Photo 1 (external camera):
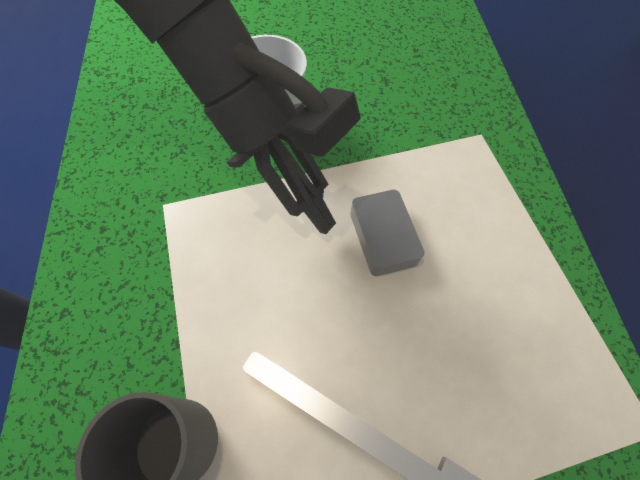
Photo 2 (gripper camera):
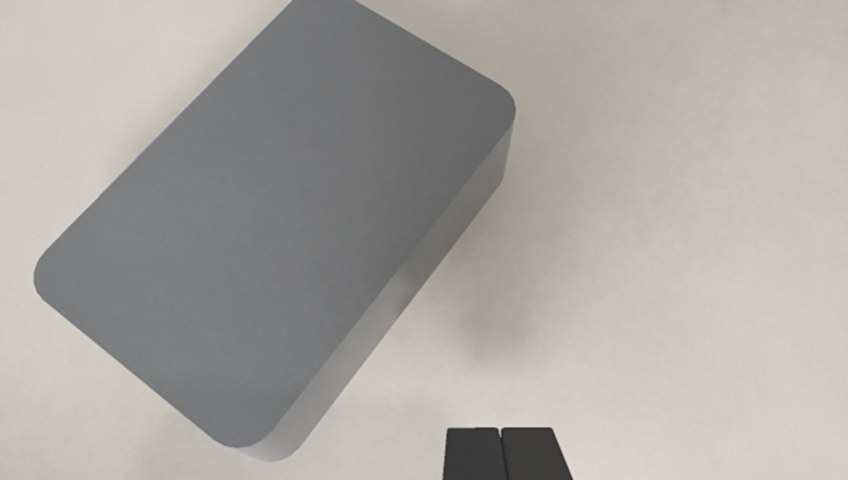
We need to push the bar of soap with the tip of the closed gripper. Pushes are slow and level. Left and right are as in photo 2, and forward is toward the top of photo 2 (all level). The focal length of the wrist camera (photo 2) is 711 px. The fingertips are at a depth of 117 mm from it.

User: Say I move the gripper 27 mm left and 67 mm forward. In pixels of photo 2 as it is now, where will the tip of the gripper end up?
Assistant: (352, 110)

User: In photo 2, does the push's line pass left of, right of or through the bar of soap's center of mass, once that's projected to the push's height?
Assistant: Right of it

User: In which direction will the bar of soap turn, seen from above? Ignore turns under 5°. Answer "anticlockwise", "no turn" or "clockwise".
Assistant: anticlockwise

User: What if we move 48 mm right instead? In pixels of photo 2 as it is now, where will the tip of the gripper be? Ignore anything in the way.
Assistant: (792, 455)

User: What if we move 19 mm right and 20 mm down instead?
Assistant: (593, 466)

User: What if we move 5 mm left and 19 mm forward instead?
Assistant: (468, 343)

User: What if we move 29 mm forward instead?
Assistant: (492, 289)
